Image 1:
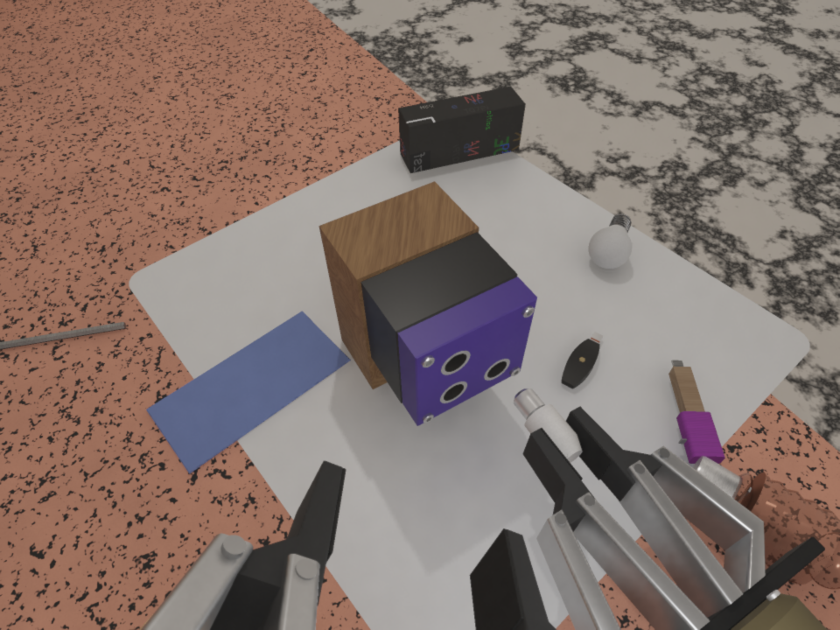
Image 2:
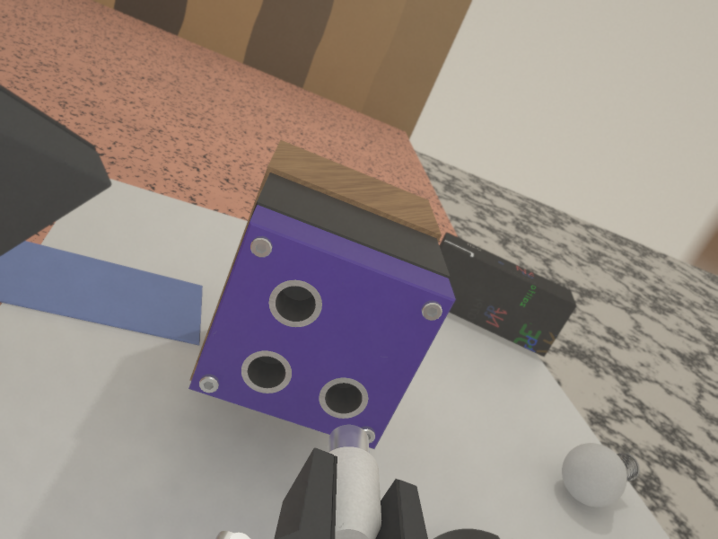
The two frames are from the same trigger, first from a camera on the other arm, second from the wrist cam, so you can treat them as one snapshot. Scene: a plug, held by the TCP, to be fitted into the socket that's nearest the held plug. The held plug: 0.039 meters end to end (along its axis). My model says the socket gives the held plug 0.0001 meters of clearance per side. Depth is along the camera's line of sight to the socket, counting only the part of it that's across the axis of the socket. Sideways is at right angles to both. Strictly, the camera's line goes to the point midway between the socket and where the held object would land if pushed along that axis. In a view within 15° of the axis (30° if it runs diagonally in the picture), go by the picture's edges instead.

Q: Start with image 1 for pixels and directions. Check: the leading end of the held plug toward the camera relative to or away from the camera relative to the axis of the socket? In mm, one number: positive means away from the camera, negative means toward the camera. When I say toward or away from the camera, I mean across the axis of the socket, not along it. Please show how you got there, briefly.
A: Image 1: tip at (520, 394), socket at (497, 369)
Image 2: tip at (348, 436), socket at (343, 398)
Let g be the gap along the axis, d the offset away from image 1's camera, and s the offset to the right in image 1
s ≈ 1.6 mm
In image 1 it looks 16.5 mm out along the axis: 0.91 g + 0.4 d = 16.5
In image 2 it looks 11.1 mm out along the axis: 0.59 g + 0.81 d - 0.05 s = 11.1
Solving: g = 17.7 mm, d = 0.9 mm
=> 0.9

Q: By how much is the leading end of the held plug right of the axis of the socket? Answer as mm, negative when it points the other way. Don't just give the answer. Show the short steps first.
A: Tip at (520, 394), socket at (497, 369)
Gap along the axis ≈ 17.7 mm
Pushed straight in, it lands at (500, 368)
Its miss has a component of 3.2 px right
Scale that way ≈ 1.97 px/mm
Offset = 3.2 / 1.97 = 1.6 mm
=> 1.6

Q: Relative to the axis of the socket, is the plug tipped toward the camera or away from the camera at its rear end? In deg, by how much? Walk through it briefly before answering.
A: If it were straight, the plug would be seen about 69° from end-on
It's seen about 69° from end-on
Its rear end leans 69 - 69 = 0°
=> 0°

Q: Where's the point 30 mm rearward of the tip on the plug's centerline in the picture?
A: (559, 442)

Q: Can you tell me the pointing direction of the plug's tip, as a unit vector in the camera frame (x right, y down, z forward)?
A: [-0.51, -0.67, 0.54]

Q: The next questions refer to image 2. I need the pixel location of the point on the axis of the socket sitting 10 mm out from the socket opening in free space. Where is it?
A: (343, 418)

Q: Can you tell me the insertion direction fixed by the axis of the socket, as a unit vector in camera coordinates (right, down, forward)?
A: [-0.01, -0.41, 0.91]

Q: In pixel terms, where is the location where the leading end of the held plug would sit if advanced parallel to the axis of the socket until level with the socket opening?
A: (348, 400)

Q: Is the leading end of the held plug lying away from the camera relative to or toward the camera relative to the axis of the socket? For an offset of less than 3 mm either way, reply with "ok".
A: ok

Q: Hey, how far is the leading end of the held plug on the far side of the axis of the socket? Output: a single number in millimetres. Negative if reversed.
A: 0.8

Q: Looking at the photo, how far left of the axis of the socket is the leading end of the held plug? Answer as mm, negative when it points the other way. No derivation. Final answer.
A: -1.7

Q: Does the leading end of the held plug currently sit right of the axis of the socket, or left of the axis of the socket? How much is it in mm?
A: Right, 1.7 mm
